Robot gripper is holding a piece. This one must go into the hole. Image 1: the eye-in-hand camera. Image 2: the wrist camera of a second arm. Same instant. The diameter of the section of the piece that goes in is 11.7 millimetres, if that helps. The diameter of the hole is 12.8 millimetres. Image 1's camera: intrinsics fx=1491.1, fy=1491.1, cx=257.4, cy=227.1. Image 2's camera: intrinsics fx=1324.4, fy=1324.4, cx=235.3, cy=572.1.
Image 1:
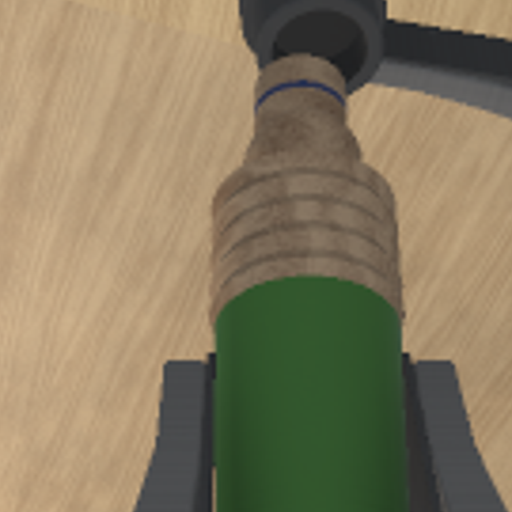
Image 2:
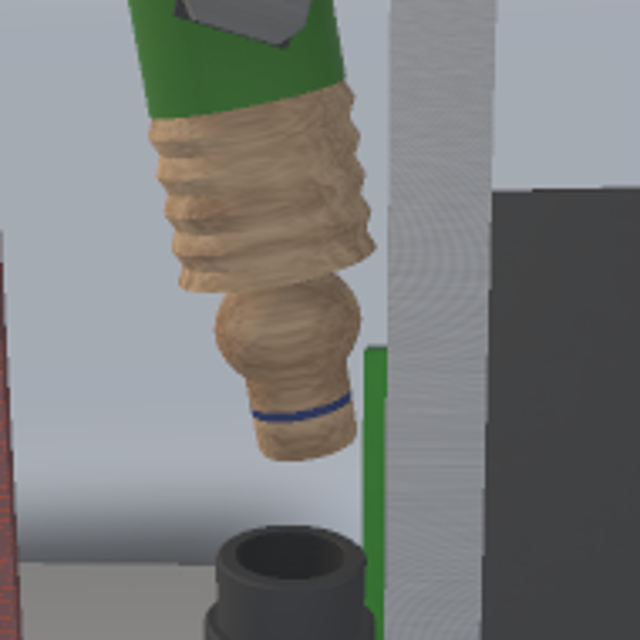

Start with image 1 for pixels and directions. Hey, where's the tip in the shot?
[299, 86]
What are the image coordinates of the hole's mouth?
[320, 51]
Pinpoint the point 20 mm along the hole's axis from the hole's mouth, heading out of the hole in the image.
[336, 139]
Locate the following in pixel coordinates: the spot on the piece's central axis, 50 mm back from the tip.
[309, 418]
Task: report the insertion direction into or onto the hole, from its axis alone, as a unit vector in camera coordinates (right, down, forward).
[-0.07, -0.64, 0.77]
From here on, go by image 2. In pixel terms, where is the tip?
[308, 443]
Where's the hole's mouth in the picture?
[291, 554]
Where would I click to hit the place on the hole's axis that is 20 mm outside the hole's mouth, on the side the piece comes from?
[294, 391]
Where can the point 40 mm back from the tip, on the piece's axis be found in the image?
[244, 84]
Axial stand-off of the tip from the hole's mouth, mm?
12.2 mm
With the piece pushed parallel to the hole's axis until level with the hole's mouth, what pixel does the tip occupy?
[306, 538]
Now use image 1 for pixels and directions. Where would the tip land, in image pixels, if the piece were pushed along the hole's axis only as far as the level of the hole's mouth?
[291, 35]
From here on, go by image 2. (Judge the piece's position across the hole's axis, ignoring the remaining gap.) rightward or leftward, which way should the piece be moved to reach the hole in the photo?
leftward
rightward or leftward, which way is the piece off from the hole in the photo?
rightward
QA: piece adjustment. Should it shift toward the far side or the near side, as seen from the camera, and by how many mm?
Near side, 4.5 mm
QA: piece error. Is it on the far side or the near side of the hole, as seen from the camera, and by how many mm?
Far side, 4.5 mm
